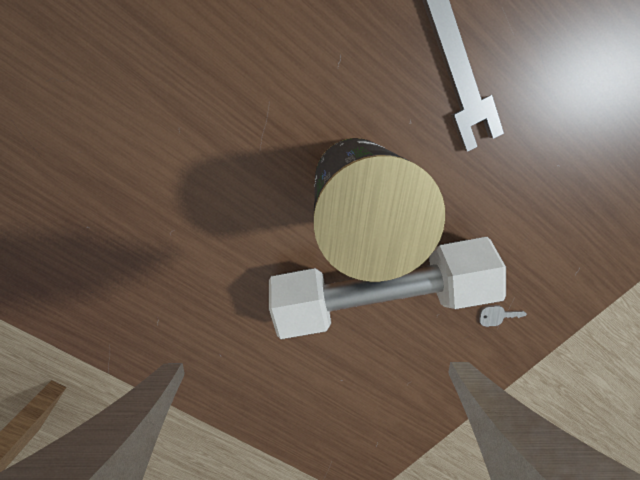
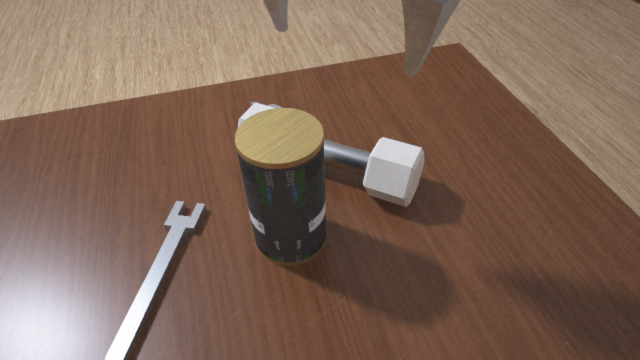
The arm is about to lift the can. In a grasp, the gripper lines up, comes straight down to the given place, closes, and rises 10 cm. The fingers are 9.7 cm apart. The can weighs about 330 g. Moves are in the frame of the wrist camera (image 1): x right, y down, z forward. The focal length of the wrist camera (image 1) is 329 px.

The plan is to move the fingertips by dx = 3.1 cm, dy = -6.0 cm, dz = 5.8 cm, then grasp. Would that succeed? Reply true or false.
true

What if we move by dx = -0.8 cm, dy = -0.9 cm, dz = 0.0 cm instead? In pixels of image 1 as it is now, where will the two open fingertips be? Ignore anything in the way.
(162, 344) and (428, 343)

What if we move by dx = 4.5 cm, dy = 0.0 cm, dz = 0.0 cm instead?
(307, 368) and (572, 367)

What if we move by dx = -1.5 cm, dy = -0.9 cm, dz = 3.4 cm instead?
(181, 320) and (388, 319)

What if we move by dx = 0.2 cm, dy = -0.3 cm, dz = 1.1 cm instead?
(200, 350) and (443, 350)
